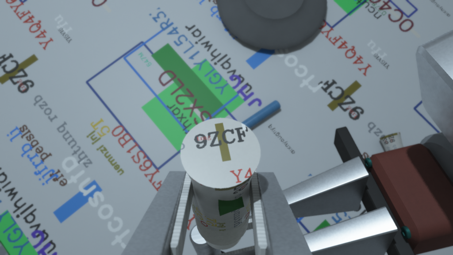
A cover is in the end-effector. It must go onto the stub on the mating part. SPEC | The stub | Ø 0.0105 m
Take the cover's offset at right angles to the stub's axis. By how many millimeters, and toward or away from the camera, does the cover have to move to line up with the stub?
4 mm away from the camera.

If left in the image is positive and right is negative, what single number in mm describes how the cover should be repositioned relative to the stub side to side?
+9 mm

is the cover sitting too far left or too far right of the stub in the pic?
too far right

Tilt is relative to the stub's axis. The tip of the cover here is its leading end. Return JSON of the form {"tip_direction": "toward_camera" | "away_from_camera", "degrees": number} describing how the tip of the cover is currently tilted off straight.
{"tip_direction": "away_from_camera", "degrees": 8}

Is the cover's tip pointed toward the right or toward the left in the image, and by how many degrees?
Toward the left, 4°

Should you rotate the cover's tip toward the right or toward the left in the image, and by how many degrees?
Toward the right, 4°
